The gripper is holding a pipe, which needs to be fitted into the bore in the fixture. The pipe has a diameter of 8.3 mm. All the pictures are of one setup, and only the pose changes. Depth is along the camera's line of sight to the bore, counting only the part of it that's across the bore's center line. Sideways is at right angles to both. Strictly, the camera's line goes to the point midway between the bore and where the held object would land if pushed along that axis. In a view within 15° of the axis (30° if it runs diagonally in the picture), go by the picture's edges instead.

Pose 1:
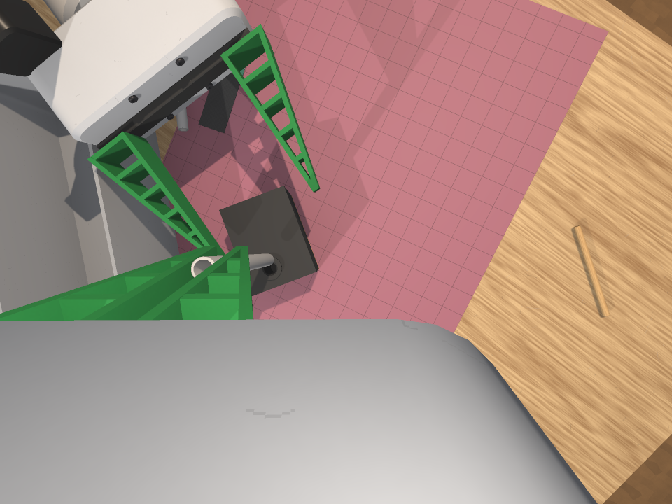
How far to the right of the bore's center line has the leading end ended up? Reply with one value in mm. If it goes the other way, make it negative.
0
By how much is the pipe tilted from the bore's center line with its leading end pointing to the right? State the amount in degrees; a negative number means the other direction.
-1
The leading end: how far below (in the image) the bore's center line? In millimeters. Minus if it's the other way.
-6
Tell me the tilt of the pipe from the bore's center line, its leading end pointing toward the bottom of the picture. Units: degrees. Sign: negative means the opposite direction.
0
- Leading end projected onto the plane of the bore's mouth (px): (270, 259)
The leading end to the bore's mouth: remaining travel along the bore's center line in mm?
Hard to tell from nearly end-on: about 0 to 23 mm. A side view would help.

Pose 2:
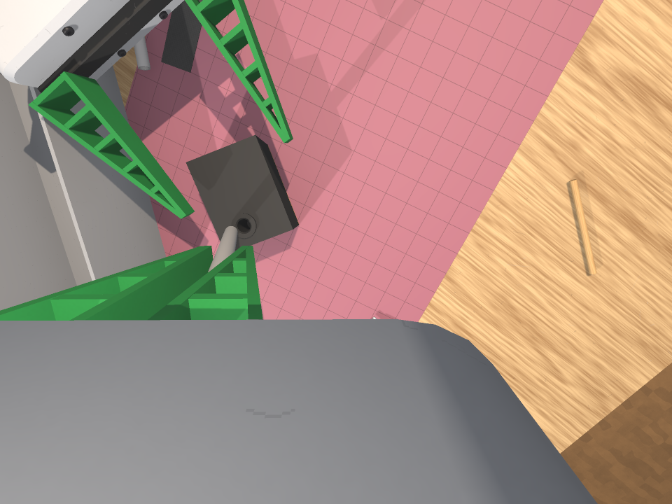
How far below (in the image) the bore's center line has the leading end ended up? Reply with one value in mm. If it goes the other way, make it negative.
1
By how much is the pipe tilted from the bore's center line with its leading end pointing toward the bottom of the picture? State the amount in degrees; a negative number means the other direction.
-7
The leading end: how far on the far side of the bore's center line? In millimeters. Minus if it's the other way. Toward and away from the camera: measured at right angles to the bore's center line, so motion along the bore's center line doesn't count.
9
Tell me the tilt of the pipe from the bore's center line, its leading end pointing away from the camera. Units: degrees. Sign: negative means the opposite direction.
13
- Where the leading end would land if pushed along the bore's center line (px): (231, 232)
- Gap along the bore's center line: 1 mm

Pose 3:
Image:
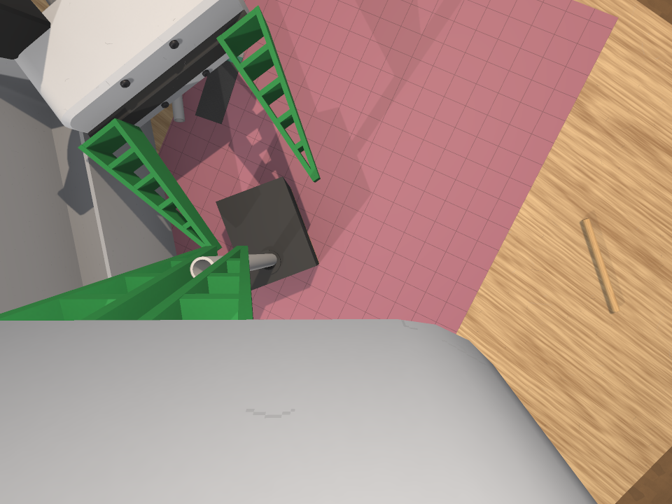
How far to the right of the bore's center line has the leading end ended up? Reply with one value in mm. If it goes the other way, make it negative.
2
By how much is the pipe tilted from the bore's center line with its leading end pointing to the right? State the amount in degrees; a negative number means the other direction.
0
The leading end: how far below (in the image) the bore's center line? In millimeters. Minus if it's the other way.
-2
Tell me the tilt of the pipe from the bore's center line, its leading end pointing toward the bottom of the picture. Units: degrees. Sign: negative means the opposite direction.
0
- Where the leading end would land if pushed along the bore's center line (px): (270, 259)
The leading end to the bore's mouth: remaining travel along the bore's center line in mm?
Hard to tell from nearly end-on: about 0 to 14 mm. A side view would help.

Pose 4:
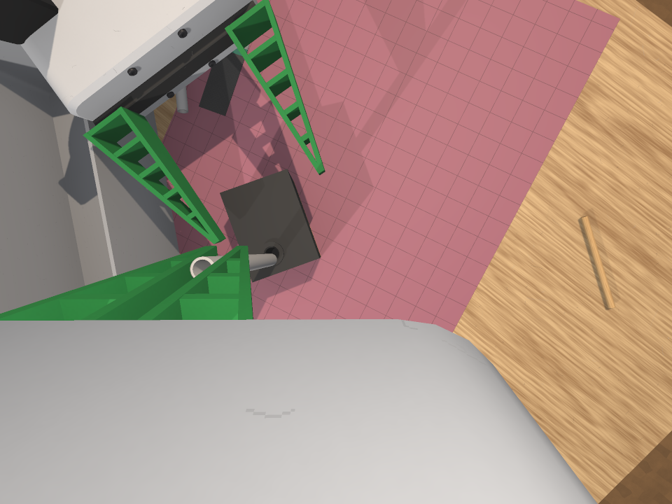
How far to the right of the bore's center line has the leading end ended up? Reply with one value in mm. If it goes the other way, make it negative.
0
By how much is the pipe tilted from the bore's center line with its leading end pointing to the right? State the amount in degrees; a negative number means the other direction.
1
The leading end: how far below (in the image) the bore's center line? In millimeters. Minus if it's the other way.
4
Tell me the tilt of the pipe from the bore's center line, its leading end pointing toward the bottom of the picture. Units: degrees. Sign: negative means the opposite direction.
0
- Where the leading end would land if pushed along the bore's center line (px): (271, 259)
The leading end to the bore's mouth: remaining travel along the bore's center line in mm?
Hard to tell from nearly end-on: about 0 to 16 mm. A side view would help.

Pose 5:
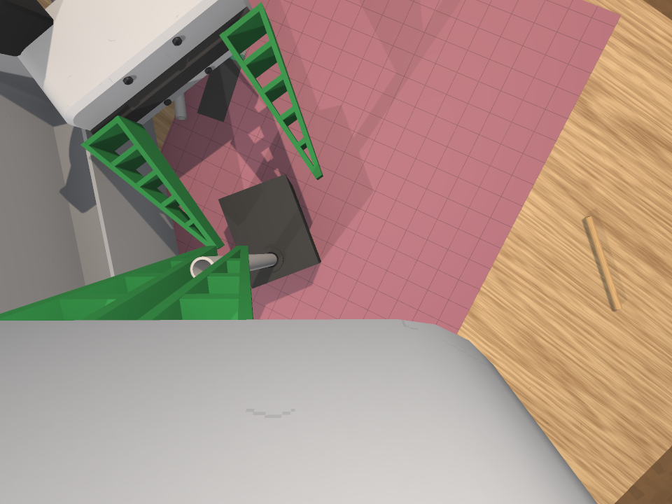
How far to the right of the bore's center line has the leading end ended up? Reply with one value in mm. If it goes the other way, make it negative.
0
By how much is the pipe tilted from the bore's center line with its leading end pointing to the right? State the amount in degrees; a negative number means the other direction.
0
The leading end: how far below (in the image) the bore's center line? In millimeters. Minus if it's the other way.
0
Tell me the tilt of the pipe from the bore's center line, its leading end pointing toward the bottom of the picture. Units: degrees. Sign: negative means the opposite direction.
0
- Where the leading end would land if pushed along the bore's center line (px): (270, 259)
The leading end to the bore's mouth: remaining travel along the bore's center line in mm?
Hard to tell from nearly end-on: about 0 to 14 mm. A side view would help.

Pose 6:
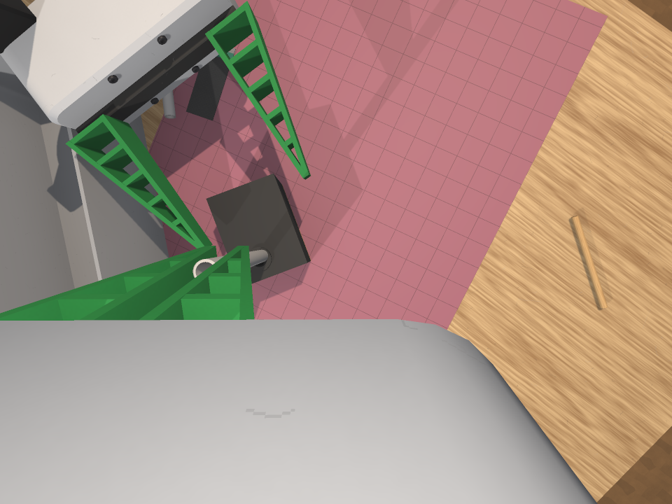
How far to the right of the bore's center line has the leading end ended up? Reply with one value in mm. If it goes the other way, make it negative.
2
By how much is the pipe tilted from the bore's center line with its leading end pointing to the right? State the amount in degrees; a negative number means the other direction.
-3
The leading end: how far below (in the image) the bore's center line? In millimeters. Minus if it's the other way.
-2
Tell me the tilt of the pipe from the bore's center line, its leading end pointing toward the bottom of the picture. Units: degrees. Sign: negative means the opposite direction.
-1
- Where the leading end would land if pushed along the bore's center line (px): (262, 255)
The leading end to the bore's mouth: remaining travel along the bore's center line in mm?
Hard to tell from nearly end-on: about 0 to 15 mm. A side view would help.

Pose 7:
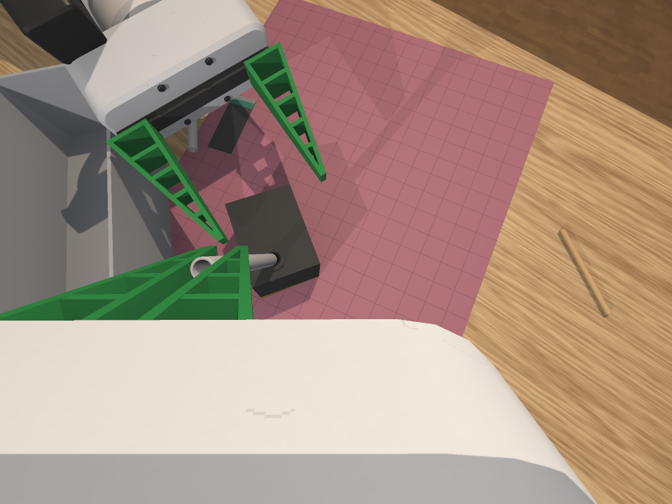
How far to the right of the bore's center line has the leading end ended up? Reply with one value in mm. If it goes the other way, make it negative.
-2
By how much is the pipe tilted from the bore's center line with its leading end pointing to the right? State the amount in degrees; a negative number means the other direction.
10
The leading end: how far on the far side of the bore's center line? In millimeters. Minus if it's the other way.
-1
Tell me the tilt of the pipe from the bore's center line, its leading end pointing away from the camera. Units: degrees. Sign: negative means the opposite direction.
14
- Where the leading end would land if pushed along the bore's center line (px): (271, 260)
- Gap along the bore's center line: 3 mm

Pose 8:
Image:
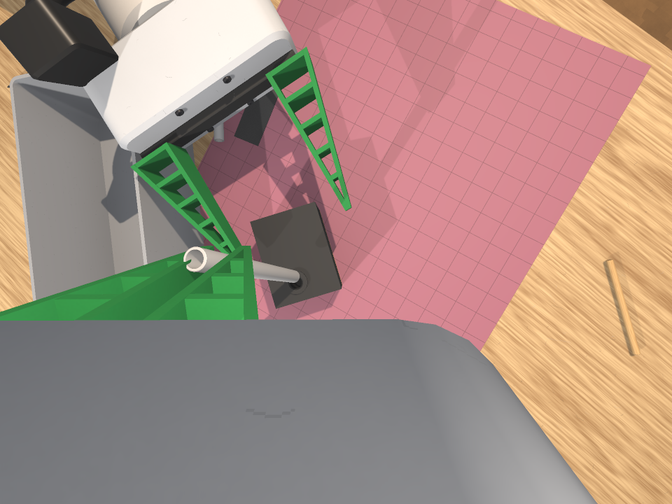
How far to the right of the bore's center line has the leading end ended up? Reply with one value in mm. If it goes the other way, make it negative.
0
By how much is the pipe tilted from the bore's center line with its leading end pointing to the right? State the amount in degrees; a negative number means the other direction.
7
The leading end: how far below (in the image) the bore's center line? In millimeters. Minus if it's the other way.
-5
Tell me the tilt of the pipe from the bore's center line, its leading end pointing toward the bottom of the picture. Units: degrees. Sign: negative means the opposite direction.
5
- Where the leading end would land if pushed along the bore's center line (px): (296, 275)
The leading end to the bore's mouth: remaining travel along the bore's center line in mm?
Hard to tell from nearly end-on: about 2 to 27 mm. A side view would help.
